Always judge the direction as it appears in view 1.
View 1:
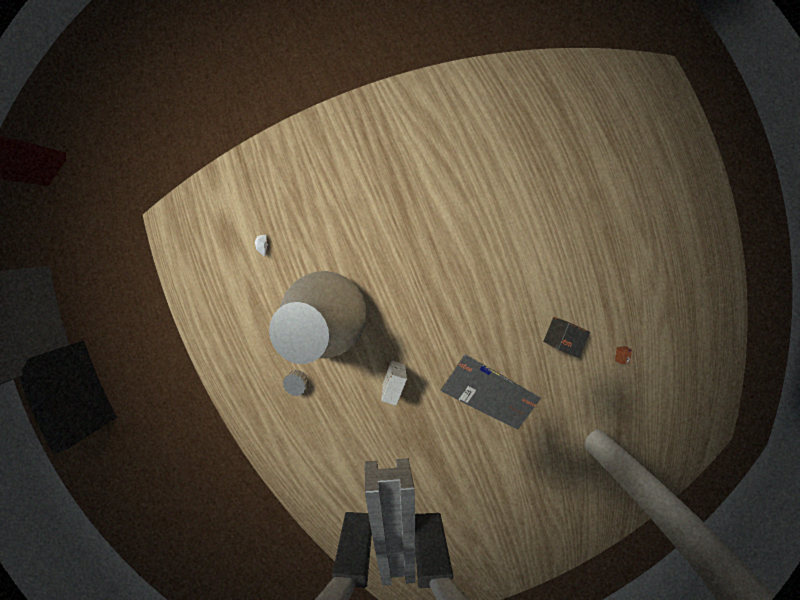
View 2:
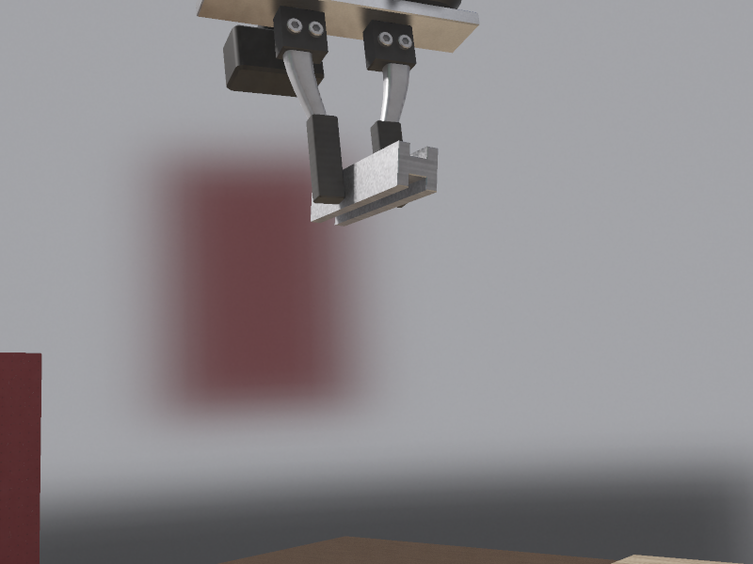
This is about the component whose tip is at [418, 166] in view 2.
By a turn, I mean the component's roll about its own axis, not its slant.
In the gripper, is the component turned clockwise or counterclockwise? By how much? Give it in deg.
counterclockwise, 5°
